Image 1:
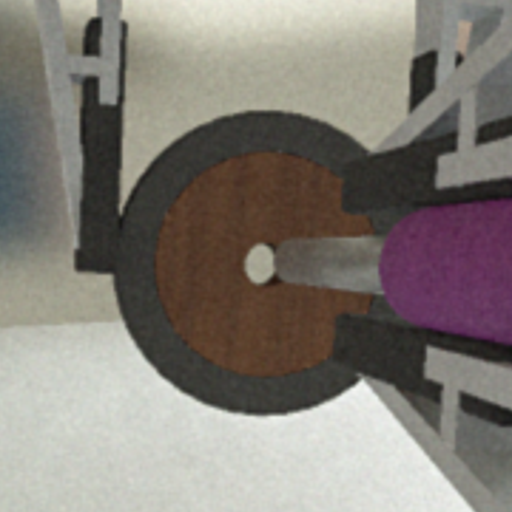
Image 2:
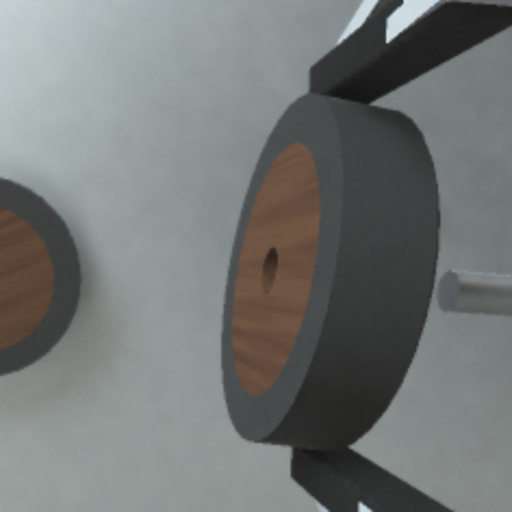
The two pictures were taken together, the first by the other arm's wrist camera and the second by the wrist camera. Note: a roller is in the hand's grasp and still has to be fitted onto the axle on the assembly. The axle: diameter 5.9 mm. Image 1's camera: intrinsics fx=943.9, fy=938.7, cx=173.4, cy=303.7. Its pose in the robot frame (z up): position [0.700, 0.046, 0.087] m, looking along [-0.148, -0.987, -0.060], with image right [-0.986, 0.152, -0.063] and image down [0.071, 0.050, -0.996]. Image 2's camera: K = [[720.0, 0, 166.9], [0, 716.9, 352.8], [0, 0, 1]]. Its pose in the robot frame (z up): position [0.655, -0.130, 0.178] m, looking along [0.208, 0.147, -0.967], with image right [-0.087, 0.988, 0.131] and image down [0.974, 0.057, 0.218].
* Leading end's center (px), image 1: (267, 265)
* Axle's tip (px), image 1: (294, 261)
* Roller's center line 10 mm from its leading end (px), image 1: (257, 263)
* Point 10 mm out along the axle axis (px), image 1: (275, 260)
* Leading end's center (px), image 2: (349, 284)
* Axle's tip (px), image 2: (448, 291)
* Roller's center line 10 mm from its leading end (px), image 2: (280, 273)
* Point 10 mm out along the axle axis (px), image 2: (381, 286)
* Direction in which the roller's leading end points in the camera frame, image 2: [0.98, 0.14, 0.17]
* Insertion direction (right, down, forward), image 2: [0.99, 0.05, 0.15]
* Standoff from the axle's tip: 14.3 mm
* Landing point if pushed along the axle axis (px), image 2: (445, 291)
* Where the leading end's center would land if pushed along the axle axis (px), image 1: (294, 266)
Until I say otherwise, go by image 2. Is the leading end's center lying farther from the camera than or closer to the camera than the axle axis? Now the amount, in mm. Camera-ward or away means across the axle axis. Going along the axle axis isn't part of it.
0.7 mm farther
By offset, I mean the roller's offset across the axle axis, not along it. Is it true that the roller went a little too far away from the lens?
Yes
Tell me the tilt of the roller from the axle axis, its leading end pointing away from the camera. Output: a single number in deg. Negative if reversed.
0
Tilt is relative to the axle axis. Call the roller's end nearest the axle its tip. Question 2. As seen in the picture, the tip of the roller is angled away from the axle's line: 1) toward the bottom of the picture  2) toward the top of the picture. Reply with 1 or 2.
1
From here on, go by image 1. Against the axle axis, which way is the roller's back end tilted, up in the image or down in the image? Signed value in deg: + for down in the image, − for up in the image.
-1
